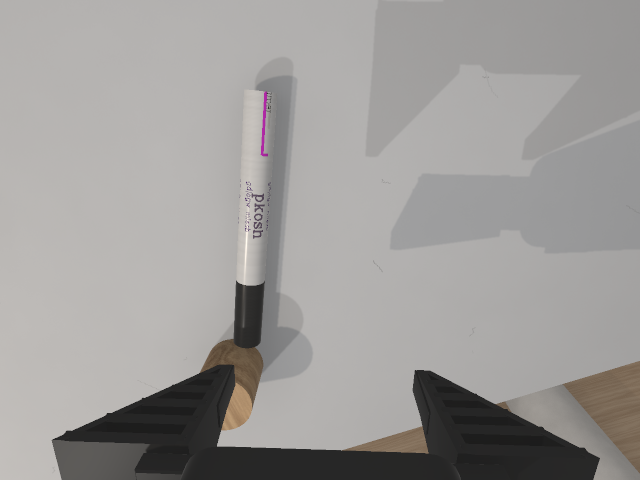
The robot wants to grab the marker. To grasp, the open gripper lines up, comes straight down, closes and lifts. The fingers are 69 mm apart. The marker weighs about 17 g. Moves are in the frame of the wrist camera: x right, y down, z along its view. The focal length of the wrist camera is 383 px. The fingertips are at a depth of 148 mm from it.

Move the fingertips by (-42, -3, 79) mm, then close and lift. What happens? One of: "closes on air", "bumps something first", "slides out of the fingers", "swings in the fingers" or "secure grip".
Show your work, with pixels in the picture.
Open fingertips: (192, 322) and (308, 325)
Their height above the table: 7 mm
Way in: clear.
The fingers overlap it by 9 mm from their tips.
Width at the pads: 16 mm
Once gripped, the pads press on it head-on.
Weight: about 17 g
Center of mass: (253, 229), 59 mm horizontally from the middle of where it's gripped
The pads can hold that.
Answer: secure grip
